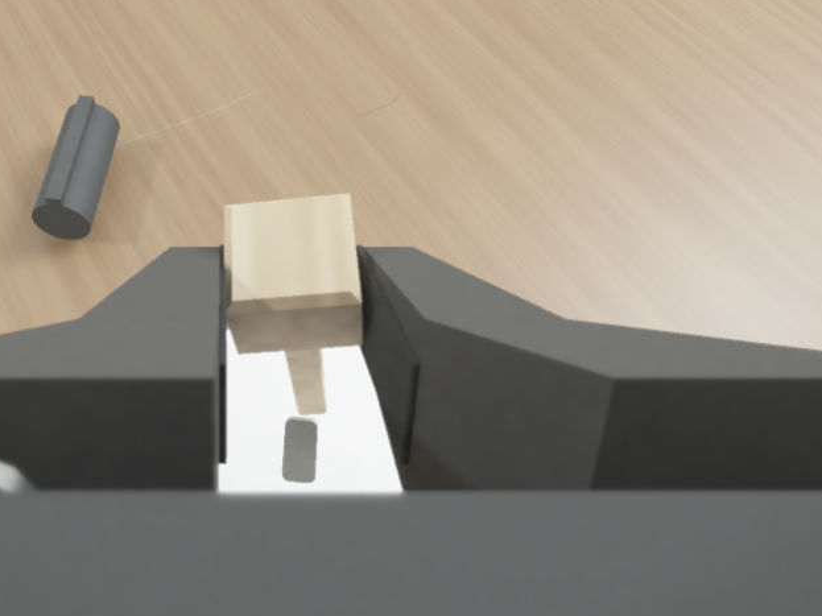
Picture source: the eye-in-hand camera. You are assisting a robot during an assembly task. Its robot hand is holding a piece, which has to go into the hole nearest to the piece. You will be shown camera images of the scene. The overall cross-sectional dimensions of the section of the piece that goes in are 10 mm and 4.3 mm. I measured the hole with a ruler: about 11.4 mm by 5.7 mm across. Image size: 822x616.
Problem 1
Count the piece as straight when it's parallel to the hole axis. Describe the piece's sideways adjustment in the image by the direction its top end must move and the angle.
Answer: Right, 8°
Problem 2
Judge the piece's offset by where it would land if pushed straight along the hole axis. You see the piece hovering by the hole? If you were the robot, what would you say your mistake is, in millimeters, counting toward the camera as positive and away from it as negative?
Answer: -3.0 mm
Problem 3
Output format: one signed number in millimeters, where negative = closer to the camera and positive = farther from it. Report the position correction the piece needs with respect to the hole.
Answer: -3.0
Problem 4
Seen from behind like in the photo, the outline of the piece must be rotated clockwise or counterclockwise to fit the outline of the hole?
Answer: clockwise
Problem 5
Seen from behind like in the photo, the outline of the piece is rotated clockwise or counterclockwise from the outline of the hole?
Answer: counterclockwise
